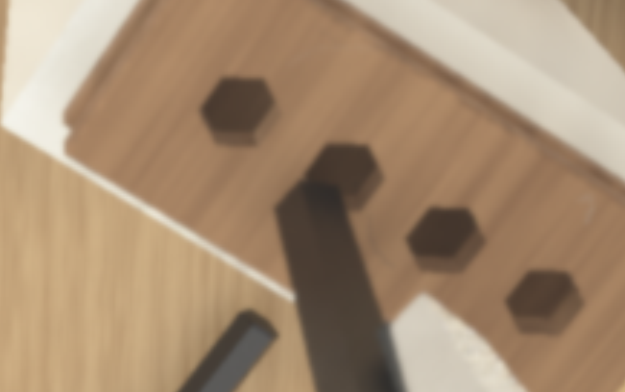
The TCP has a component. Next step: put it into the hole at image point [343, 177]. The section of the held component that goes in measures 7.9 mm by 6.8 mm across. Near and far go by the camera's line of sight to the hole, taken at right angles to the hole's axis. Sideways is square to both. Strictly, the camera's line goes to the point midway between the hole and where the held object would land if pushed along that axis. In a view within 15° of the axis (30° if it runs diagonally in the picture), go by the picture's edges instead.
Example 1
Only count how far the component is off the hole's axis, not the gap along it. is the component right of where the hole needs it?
no

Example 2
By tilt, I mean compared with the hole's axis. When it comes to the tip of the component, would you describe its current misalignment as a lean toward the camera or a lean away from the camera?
Away

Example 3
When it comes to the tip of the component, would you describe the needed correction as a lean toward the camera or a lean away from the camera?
Toward

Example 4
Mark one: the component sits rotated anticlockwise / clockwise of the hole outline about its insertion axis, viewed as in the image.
clockwise

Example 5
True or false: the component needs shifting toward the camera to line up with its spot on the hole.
True

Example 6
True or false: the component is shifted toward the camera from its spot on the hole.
False
